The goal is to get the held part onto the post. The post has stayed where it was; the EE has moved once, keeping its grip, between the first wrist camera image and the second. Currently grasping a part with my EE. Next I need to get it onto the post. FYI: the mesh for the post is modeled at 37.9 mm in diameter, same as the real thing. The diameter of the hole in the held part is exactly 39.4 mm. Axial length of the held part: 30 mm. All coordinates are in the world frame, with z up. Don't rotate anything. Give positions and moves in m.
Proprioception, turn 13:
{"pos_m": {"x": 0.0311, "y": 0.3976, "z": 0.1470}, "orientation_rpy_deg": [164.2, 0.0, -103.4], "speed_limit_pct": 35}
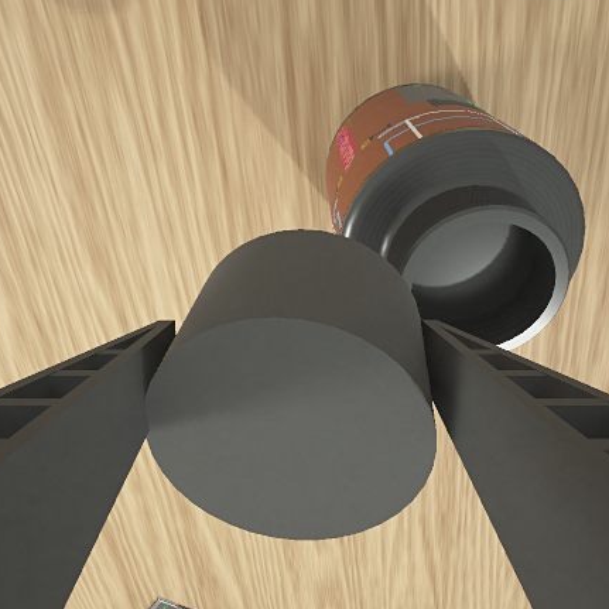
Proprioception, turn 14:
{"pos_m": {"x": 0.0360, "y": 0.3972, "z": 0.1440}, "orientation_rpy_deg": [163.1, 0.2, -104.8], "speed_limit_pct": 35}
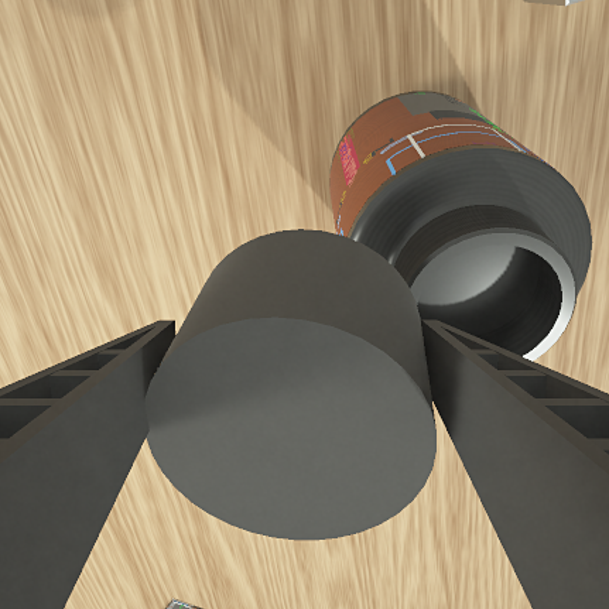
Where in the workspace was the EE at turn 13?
{"x": 0.0311, "y": 0.3976, "z": 0.1470}
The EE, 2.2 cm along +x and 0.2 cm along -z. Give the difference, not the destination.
{"x": 0.0220, "y": 0.0000, "z": -0.0020}
